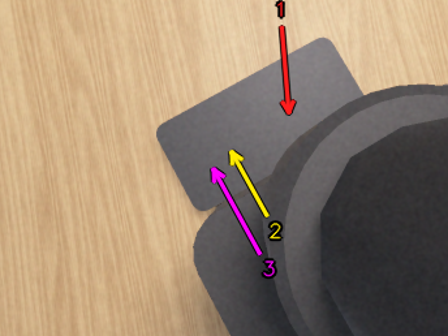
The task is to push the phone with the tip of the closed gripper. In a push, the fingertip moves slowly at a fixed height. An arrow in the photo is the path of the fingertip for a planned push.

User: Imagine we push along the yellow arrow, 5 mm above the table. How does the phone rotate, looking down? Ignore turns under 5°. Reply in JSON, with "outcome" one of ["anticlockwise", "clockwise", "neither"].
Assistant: {"outcome": "clockwise"}
